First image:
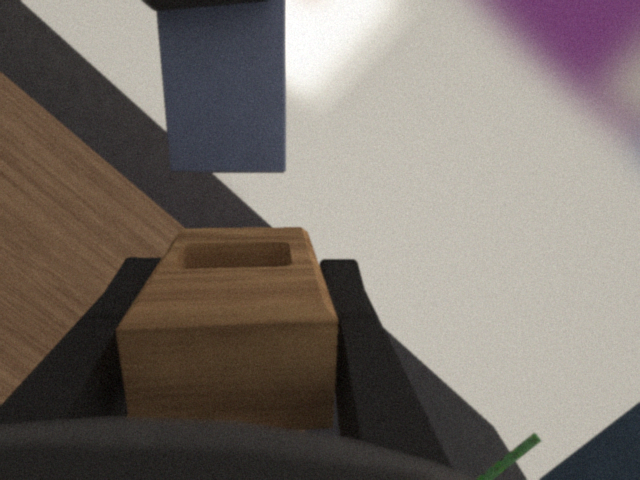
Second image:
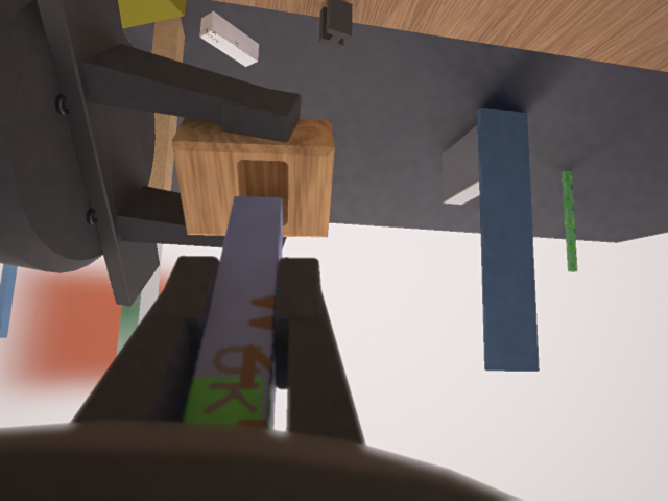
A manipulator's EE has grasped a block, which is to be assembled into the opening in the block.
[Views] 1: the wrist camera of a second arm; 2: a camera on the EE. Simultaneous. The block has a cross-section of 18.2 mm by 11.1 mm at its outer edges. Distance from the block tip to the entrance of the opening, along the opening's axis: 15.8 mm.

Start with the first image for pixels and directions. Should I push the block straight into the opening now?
Yes. It's lined up and straight, so guide it straight in.
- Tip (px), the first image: (231, 167)
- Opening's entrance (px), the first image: (235, 254)
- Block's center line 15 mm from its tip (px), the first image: (227, 74)
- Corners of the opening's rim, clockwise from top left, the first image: (184, 243), (288, 241), (293, 266), (169, 269)
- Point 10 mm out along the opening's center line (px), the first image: (232, 200)
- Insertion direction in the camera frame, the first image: [-0.03, 0.95, 0.32]
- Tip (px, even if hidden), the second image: (259, 228)
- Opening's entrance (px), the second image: (263, 194)
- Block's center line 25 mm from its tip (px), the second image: (250, 301)
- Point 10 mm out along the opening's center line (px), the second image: (261, 215)
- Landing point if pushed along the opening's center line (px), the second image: (263, 194)
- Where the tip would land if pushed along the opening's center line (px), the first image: (235, 254)
